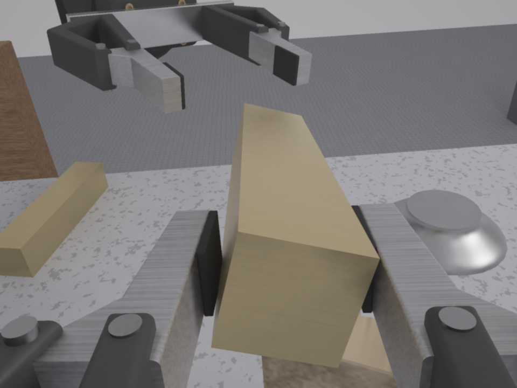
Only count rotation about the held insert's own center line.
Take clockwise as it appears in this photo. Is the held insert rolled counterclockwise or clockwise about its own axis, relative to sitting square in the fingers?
Clockwise
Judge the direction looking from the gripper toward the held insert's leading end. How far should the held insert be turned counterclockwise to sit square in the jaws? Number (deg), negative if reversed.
16
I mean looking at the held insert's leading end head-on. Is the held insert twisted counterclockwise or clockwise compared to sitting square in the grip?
Counterclockwise
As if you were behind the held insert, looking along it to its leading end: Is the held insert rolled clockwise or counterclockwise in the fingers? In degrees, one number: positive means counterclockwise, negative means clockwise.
-16
